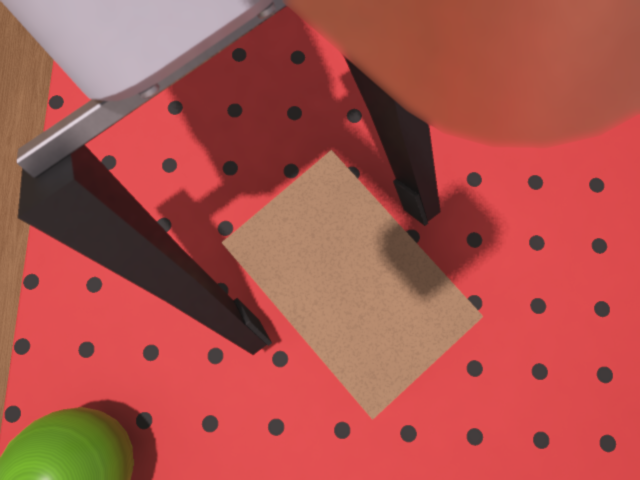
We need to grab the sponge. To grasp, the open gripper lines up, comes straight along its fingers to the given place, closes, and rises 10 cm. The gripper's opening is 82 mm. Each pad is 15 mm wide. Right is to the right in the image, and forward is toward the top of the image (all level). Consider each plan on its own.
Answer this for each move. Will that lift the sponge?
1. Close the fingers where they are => Yes.
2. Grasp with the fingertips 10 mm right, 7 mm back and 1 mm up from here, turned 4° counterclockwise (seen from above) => Yes.
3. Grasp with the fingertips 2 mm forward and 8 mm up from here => Yes.
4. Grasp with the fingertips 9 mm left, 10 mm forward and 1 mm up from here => Yes.
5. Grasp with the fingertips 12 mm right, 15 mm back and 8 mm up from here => Yes.
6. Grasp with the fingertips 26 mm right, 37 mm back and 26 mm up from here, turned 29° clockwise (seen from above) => No.
